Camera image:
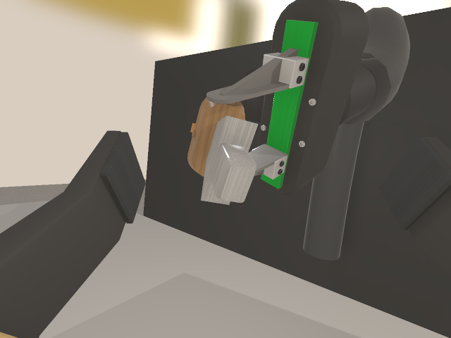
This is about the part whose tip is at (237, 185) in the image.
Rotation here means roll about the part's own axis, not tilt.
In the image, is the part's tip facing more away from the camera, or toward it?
toward

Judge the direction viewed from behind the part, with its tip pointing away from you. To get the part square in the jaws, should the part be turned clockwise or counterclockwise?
clockwise
